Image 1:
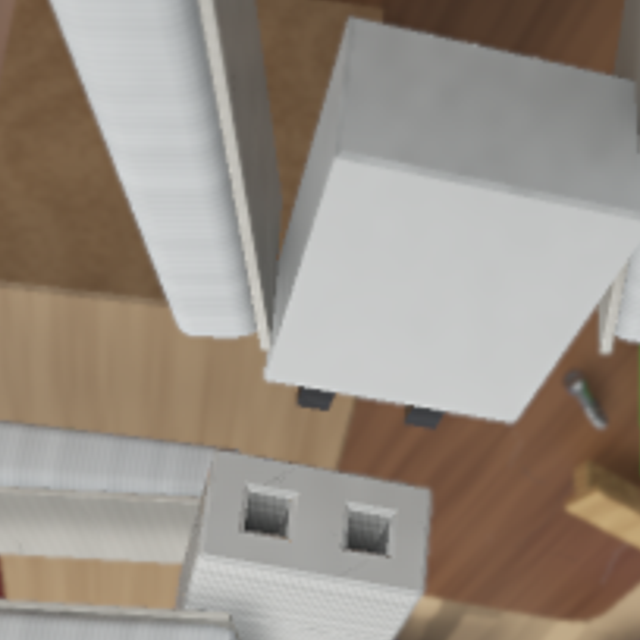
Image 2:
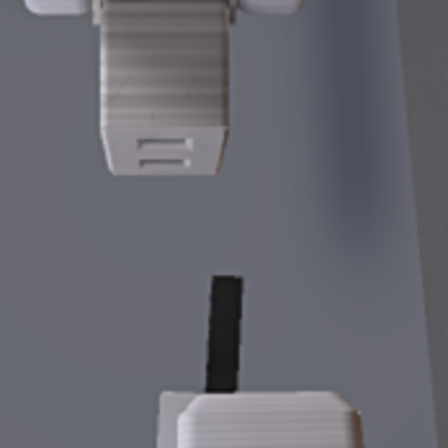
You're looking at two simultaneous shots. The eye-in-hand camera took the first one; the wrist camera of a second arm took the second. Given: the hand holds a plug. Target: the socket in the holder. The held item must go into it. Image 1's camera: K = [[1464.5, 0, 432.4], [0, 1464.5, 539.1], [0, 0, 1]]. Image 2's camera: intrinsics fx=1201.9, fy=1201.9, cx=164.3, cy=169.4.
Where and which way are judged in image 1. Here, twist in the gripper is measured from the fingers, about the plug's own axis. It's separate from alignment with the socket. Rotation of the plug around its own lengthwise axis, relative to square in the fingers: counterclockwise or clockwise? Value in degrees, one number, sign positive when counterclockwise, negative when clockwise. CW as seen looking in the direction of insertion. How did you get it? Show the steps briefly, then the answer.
Across its leading end, its midline runs from x=297, y=391 to x=436, y=415
Square in the fingers, that would run from x=297, y=394 to x=436, y=411
So it's rolled about 3° clockwise
=> -3
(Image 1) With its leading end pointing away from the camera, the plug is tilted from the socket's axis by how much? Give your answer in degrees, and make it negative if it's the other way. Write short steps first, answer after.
Leading end at x=367, y=403
30 mm back along its center line: x=481, y=162
If it were straight, that would be at x=487, y=135
The difference has a component of 25.8 px towards the camera
At about 13.7 px/mm, that's 25.8 / 13.7 = 1.9 mm
Its back end leans asin(1.9 / 30) = 4° that way, so its leading end points away from the camera
=> 4
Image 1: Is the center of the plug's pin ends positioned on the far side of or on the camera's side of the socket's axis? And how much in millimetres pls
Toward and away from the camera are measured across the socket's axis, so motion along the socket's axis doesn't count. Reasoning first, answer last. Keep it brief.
Image 1: leading end at x=367, y=403, socket at x=319, y=520
Image 2: leading end at x=226, y=282, socket at x=164, y=155
Let g be the gap along the axis, d the offset away from image 1's camera, and s the offset to the right in image 1
s ≈ -0.3 mm
In image 1 it looks 9.3 mm out along the axis: 0.46 g + 0.89 d = 9.3
In image 2 it looks 10.3 mm out along the axis: 0.98 g + 0.05 d + 0.19 s = 10.3
Solving: g = 10.3 mm, d = 5.1 mm
=> 5.1 mm to the far side
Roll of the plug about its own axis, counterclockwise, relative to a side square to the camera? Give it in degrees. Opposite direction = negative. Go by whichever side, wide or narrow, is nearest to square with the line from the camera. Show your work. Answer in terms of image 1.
Across its leading end, its midline runs from x=297, y=391 to x=436, y=415
Square to the camera, that would run from x=302, y=372 to x=431, y=433
So it's rolled about 18° counterclockwise
=> 18
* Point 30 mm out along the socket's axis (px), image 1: x=415, y=308
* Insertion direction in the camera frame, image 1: [-0.26, 0.41, 0.87]
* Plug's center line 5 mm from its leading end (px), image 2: x=222, y=345
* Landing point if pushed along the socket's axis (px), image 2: x=225, y=157
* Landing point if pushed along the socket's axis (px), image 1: x=338, y=467
